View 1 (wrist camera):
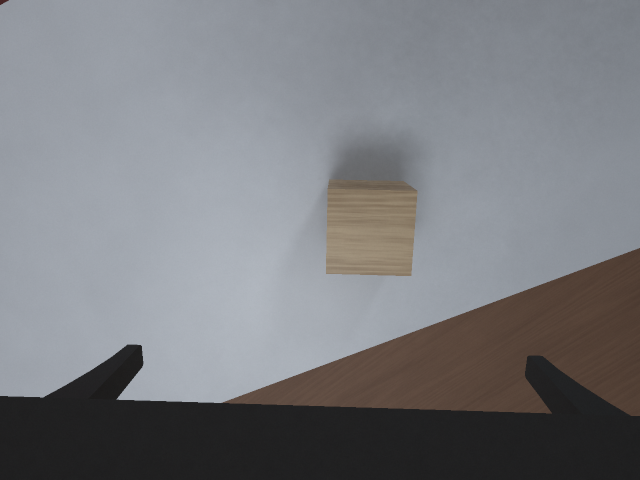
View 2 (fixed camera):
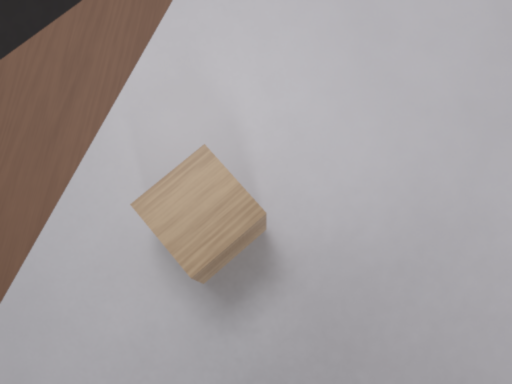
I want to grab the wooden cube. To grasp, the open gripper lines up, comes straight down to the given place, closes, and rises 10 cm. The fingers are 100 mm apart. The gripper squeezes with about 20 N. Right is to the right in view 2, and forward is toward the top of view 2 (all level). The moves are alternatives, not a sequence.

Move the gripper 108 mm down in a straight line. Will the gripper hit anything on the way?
No

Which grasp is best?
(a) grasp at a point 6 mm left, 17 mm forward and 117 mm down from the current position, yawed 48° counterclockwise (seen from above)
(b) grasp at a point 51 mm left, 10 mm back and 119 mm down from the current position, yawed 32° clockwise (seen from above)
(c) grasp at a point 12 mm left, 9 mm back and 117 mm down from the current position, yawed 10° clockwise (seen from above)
(c)

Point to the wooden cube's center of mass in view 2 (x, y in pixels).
[204, 218]
